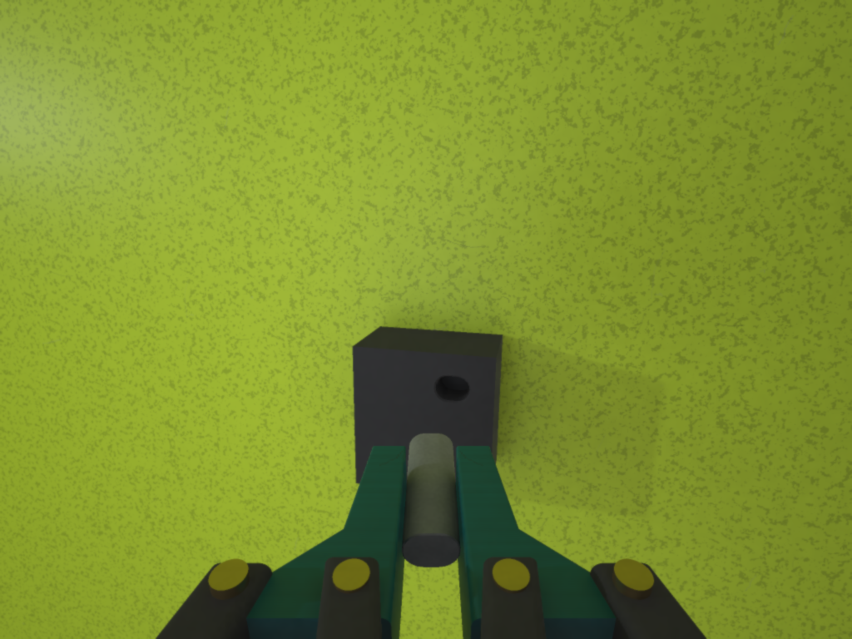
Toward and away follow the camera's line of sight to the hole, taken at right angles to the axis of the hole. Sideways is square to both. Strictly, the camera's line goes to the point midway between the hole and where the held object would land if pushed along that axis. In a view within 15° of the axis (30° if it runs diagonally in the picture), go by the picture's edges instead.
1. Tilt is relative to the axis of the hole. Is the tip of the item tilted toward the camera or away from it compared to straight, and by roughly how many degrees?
Toward the camera, 2°
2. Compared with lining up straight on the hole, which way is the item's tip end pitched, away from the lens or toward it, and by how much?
Toward the lens, 2°
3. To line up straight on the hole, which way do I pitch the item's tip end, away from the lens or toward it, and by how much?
Away from the lens, 2°
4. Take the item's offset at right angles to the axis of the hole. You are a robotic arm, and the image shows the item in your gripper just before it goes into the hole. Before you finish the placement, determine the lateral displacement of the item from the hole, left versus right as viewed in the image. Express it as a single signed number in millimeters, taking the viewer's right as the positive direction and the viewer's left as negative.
+1 mm
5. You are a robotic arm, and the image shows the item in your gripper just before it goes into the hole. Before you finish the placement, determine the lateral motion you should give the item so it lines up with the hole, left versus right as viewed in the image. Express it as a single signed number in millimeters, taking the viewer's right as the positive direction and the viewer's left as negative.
-1 mm
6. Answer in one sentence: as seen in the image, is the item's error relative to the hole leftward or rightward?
Its error is rightward.
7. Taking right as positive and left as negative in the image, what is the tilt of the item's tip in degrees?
-14°
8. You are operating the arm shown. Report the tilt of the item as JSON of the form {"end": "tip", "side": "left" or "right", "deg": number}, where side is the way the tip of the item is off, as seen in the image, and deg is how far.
{"end": "tip", "side": "left", "deg": 14}
